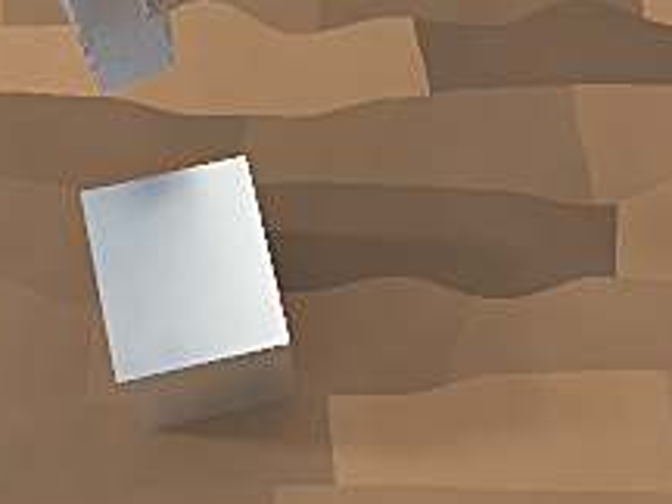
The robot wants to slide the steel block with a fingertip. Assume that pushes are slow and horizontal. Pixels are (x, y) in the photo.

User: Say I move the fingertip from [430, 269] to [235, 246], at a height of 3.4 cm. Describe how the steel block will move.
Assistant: It slides, and turns counterclockwise by about 20° (seen from above).
